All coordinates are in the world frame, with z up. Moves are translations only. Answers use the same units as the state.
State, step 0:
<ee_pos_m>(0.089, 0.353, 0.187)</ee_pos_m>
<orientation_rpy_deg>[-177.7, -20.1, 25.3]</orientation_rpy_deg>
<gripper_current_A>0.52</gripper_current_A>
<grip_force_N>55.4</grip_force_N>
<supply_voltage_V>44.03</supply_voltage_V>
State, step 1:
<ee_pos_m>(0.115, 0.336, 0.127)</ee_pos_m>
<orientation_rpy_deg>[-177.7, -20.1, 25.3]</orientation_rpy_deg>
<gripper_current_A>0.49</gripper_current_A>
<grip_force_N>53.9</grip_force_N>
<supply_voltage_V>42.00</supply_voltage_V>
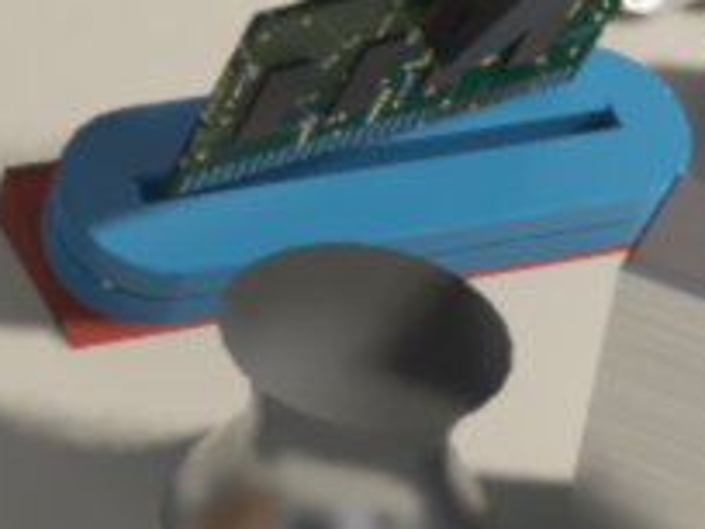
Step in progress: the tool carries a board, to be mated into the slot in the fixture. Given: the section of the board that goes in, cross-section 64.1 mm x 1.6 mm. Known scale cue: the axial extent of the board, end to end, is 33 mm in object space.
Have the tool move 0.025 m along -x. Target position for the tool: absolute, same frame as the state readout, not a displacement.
(0.090, 0.336, 0.127)
